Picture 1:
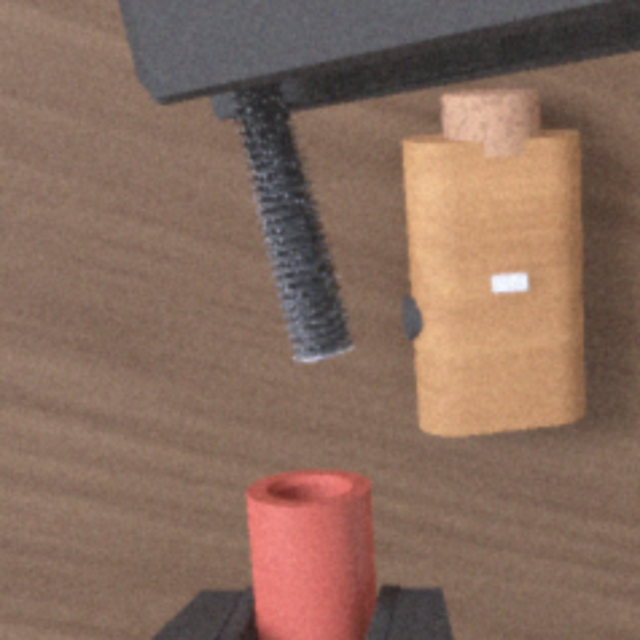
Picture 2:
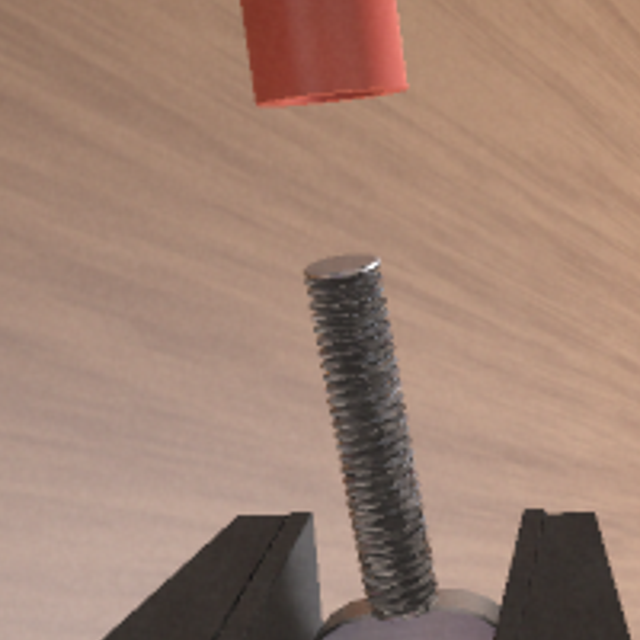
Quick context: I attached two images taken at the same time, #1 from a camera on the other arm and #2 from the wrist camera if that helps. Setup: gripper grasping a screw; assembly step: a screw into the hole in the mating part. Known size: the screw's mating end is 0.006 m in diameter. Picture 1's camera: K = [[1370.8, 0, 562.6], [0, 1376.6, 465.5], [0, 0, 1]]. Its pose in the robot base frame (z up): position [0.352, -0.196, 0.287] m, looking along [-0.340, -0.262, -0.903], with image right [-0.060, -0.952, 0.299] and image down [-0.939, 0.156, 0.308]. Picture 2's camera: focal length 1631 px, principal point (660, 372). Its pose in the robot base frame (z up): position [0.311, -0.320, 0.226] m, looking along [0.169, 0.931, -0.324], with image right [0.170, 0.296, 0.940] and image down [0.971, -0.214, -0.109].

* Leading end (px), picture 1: (325, 354)
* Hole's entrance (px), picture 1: (309, 487)
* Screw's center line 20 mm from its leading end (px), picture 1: (268, 132)
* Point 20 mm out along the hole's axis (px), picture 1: (294, 273)
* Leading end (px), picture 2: (340, 263)
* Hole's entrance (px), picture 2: (332, 97)
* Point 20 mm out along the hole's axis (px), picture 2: (369, 356)
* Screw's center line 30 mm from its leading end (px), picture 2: (406, 618)
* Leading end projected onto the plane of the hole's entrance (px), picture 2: (316, 97)
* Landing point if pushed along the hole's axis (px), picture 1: (333, 484)
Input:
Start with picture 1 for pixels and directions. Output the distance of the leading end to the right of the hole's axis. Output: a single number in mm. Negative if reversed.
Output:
2.3
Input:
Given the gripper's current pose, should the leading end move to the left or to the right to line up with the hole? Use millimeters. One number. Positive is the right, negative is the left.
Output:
-2.3
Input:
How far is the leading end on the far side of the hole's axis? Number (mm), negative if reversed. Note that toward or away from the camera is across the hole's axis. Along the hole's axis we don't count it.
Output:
0.3
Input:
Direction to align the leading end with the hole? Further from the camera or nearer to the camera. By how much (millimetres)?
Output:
Nearer, 0.3 mm
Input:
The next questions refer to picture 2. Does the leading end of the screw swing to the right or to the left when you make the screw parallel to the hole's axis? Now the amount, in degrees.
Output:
Right, 2°
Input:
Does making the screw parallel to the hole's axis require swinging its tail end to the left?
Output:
Yes
